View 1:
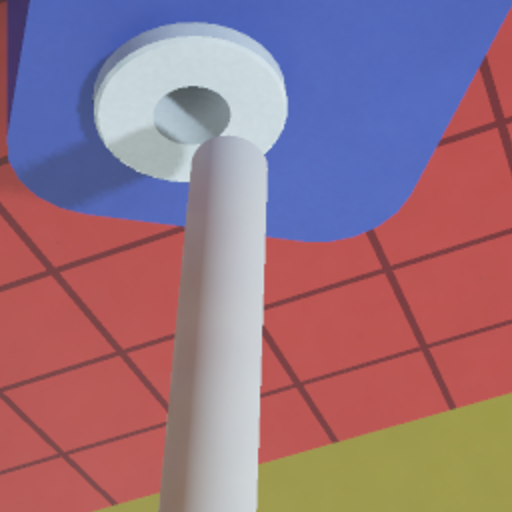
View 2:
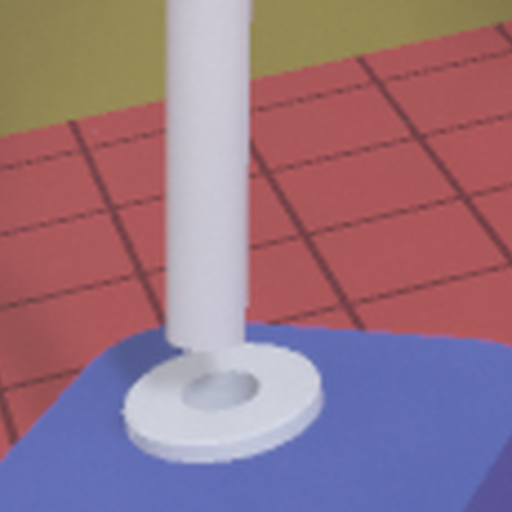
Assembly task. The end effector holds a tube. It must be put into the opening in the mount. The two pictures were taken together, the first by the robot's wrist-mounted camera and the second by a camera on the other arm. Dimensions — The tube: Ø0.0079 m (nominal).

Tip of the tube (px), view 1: [229, 167]
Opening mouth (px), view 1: [192, 116]
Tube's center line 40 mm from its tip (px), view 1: [210, 461]
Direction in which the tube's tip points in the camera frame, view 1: [0.00, -0.77, 0.64]
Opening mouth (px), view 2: [221, 390]
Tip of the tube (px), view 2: [206, 336]
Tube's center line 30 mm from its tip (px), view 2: [208, 40]
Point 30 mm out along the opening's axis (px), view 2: [167, 119]
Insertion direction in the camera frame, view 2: [0.12, 0.81, 0.57]
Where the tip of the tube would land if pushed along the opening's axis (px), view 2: [219, 406]
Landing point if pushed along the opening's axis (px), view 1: [222, 111]

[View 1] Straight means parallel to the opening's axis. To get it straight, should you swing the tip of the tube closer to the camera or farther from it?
closer

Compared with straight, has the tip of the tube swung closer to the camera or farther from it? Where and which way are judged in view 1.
farther

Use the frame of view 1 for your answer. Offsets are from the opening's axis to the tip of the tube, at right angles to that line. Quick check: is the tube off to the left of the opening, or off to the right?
It's off to the right.

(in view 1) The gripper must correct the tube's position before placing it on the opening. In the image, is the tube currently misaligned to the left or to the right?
To the right
